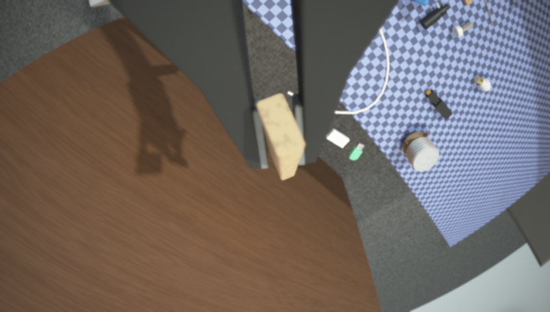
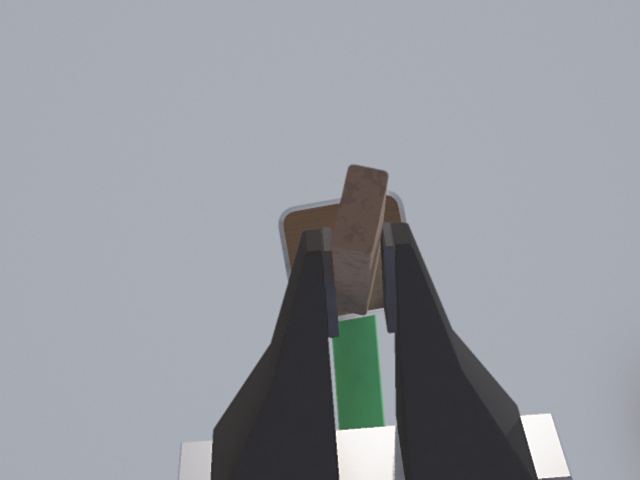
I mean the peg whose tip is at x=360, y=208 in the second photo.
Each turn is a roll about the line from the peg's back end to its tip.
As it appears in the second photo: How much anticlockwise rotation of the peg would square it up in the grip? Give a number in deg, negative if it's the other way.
17
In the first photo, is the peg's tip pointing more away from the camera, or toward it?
Away
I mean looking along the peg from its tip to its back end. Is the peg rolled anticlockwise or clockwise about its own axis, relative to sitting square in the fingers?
Clockwise
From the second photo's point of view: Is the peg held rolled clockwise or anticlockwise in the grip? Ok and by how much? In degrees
Clockwise, 17°
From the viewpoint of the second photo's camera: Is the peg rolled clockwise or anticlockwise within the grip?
Clockwise
